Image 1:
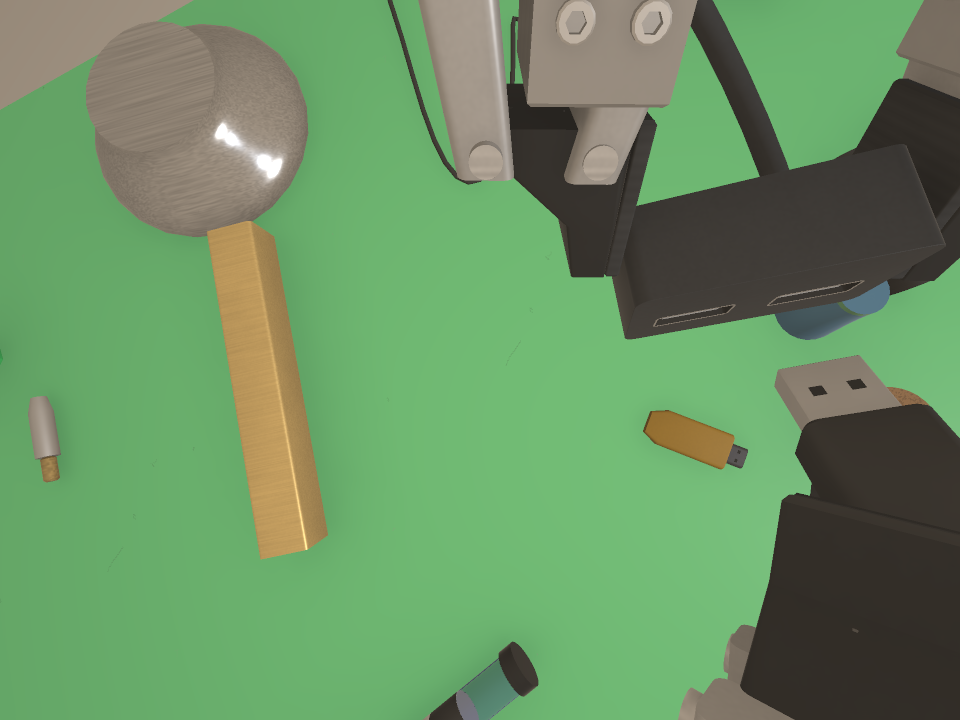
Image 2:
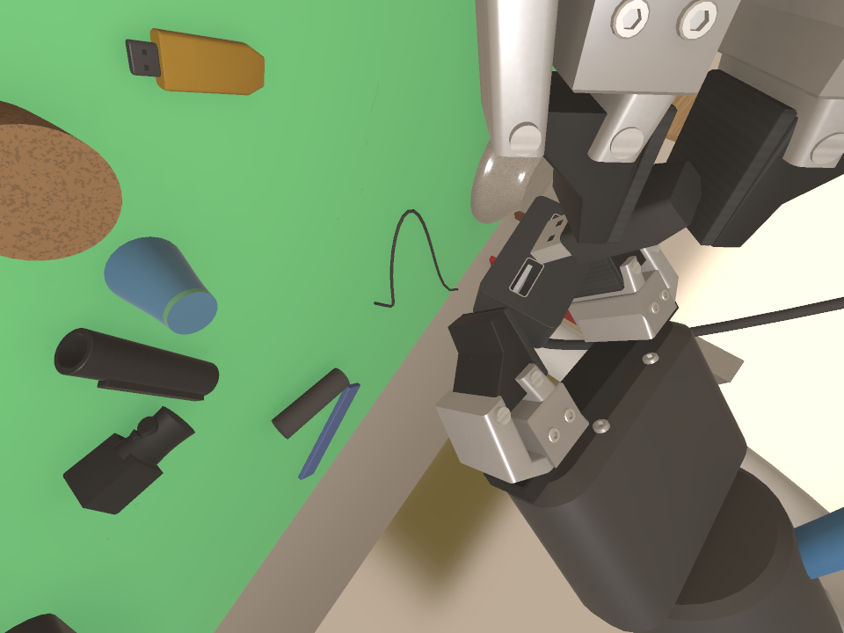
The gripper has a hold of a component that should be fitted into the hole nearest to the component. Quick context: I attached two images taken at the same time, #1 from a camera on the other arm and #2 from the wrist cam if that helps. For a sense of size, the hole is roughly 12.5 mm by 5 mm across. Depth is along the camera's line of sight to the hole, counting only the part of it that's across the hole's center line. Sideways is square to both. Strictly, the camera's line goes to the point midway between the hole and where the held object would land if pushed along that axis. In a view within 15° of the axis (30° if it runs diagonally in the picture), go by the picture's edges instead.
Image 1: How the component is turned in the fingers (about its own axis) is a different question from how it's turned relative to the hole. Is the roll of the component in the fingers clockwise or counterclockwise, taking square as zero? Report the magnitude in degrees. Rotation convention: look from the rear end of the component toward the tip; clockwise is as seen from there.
Clockwise, 33 degrees
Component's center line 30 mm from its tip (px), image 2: (656, 203)
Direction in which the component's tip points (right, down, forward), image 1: [0.01, -0.70, 0.71]
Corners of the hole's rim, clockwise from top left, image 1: (767, 305), (779, 296), (863, 280), (846, 290)
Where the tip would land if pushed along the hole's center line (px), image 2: (531, 268)
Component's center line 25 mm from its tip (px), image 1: (917, 513)
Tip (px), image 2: (544, 242)
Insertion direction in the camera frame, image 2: [-0.01, 0.43, 0.90]
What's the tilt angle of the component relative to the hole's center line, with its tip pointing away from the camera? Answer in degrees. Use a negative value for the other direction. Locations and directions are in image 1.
30
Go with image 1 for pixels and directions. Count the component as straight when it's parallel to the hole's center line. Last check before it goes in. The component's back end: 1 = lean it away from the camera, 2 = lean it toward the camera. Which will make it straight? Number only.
1
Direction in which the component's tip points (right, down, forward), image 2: [-0.47, 0.09, 0.88]
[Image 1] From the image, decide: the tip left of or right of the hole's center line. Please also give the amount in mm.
Left, 2.9 mm
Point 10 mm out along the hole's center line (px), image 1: (831, 349)
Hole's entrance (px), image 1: (813, 293)
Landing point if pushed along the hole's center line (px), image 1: (792, 297)
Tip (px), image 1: (814, 370)
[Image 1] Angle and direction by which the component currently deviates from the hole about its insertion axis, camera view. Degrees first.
2° counterclockwise
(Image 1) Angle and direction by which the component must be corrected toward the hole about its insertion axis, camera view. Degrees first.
2° clockwise
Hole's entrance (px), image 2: (526, 276)
